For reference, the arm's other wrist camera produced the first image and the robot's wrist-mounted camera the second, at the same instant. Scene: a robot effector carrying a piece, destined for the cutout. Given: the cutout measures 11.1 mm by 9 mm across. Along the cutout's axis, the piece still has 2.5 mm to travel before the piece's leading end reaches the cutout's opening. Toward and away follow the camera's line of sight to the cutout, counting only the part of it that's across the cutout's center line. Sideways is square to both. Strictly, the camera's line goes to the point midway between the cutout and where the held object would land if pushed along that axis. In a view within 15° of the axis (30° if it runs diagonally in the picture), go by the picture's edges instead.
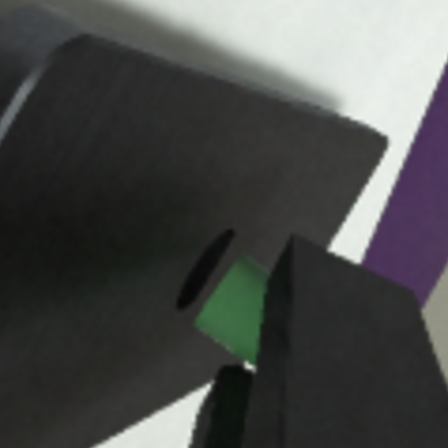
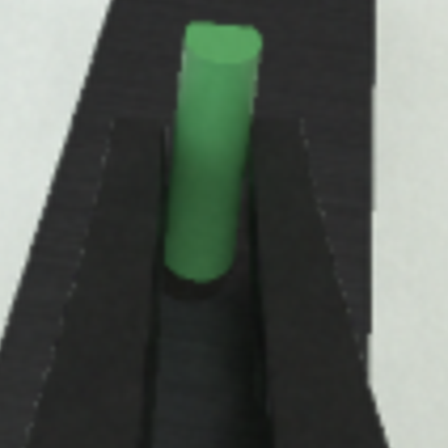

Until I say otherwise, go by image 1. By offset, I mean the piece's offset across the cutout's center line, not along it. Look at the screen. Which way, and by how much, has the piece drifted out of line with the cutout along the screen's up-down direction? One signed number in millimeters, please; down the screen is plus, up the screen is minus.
+1 mm
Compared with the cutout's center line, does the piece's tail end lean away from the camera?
yes
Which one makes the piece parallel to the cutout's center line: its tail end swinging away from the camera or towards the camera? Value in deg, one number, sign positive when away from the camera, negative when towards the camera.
-10.0
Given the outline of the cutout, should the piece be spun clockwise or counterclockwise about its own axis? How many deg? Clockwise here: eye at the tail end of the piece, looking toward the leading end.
clockwise, 8.6 degrees
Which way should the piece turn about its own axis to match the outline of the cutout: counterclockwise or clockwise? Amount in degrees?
clockwise, 8.6 degrees
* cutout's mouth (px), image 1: (205, 269)
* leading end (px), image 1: (218, 288)
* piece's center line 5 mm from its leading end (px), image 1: (254, 314)
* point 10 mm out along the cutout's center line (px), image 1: (277, 318)
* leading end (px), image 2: (197, 249)
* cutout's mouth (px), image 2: (190, 261)
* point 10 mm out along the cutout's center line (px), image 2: (191, 207)
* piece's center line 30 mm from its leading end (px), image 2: (221, 50)
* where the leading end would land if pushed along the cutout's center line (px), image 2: (197, 262)
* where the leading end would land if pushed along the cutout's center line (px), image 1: (201, 276)
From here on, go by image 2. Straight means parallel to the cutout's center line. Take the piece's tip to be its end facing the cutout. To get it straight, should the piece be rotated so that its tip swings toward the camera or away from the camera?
Away from the camera
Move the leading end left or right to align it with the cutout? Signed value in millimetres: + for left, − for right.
1
